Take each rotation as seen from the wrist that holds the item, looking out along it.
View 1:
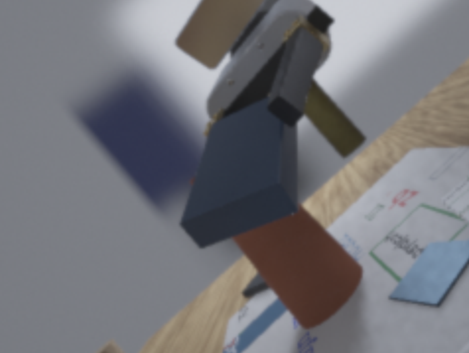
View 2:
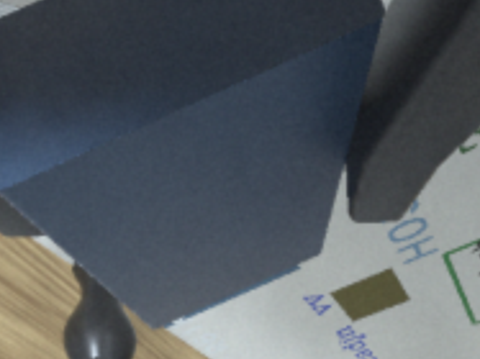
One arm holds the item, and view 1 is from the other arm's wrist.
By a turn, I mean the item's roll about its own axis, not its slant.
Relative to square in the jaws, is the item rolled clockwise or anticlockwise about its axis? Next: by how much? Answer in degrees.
anticlockwise, 21.9°

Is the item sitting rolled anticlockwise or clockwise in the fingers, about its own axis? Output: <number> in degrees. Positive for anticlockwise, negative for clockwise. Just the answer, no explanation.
21.9
